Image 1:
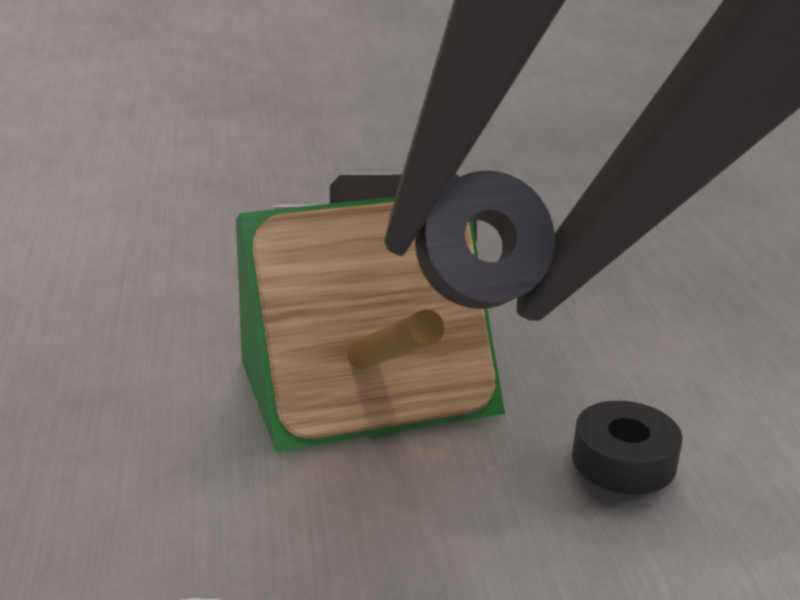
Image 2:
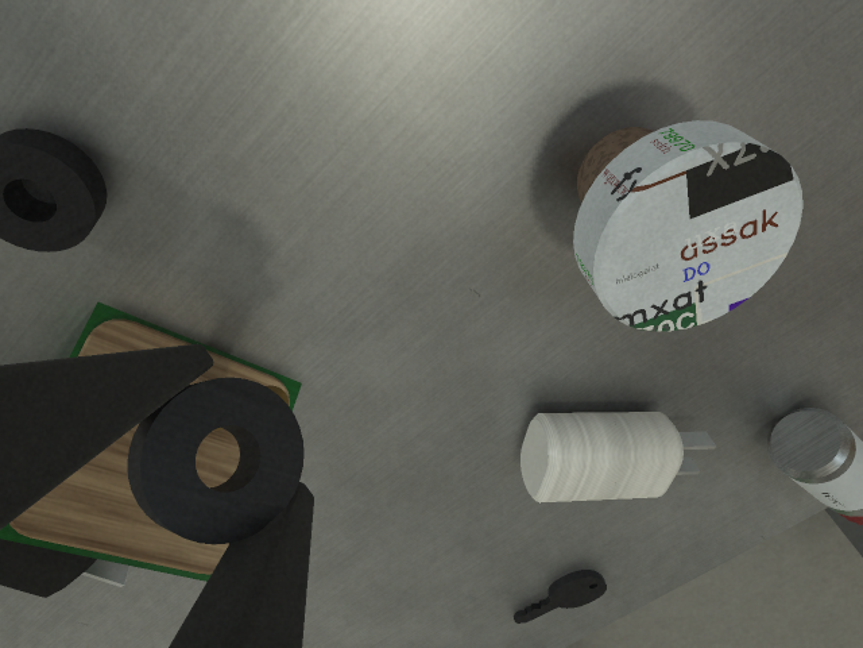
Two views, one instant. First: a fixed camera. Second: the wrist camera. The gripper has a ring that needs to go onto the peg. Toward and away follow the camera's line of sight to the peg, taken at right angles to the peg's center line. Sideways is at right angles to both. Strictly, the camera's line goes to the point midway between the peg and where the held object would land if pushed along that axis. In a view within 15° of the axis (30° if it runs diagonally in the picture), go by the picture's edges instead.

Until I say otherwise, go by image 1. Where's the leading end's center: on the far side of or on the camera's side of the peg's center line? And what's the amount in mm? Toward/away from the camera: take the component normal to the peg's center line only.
12 mm to the far side
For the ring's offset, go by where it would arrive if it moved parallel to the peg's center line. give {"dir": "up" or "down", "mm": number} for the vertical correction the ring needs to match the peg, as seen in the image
{"dir": "down", "mm": 9}
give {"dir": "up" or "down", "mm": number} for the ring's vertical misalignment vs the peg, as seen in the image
{"dir": "up", "mm": 9}
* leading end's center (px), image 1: [477, 245]
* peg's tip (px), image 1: [427, 327]
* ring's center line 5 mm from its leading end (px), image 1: [485, 240]
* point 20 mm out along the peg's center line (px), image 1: [462, 312]
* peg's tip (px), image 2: [271, 403]
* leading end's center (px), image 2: [210, 456]
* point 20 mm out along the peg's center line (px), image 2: [315, 393]
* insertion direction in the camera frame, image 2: [-0.56, 0.19, 0.81]
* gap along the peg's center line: 9 mm
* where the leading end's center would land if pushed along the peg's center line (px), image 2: [196, 457]
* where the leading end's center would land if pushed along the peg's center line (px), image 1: [461, 254]
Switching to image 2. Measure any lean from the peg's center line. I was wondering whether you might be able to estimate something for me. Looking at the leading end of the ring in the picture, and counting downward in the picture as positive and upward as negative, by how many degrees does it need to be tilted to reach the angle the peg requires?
+2°
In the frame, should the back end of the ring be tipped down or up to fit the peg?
up
